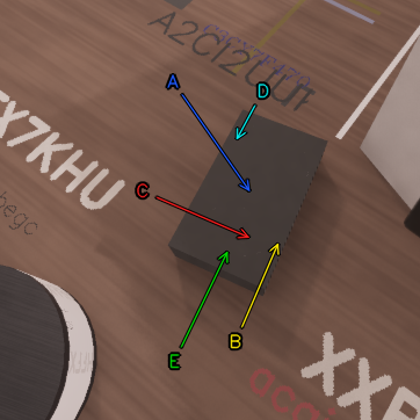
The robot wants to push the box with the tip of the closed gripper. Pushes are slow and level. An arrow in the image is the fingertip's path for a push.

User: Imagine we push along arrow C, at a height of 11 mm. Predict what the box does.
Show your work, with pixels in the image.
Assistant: The push goes from (156, 197) to (248, 237).
In the image, it goes mostly right.
The center of mass is at (252, 198).
The push's line passes below the center of mass.
Pushing right, below the center of mass, turns it counterclockwise.
Answer: It slides, and turns counterclockwise by about 40° (seen from above).
